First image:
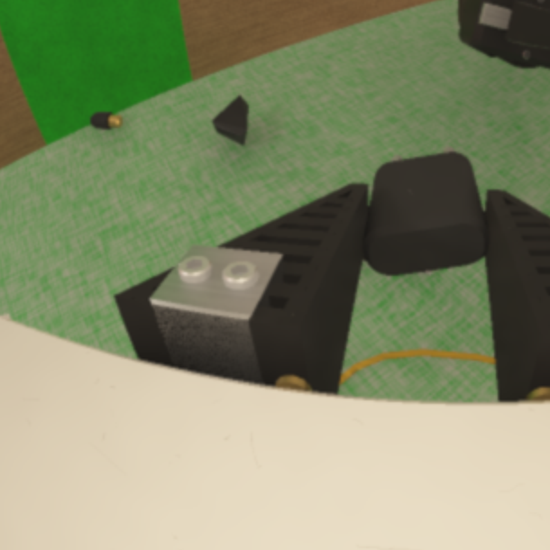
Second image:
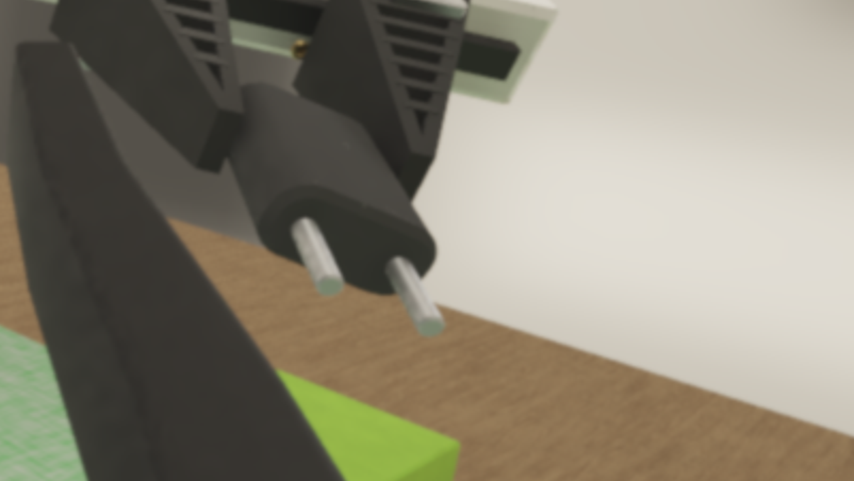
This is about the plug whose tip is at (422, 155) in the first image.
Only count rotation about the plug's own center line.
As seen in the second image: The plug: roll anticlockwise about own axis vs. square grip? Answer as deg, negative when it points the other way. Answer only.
-12

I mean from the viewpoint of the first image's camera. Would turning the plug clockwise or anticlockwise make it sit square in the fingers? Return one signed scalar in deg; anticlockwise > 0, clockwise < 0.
-12

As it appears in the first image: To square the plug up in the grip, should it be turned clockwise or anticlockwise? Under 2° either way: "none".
clockwise
